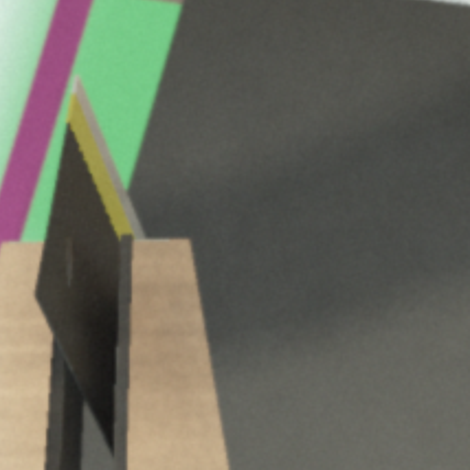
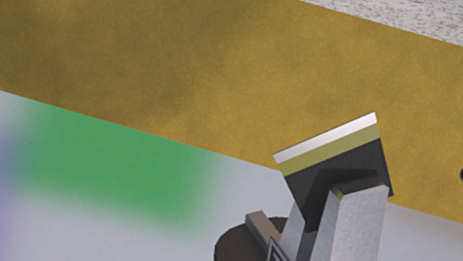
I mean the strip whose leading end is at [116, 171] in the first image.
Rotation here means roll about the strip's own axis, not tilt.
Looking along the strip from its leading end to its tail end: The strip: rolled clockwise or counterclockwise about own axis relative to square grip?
clockwise

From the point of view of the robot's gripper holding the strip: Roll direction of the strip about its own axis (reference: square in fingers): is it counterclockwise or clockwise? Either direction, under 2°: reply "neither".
counterclockwise
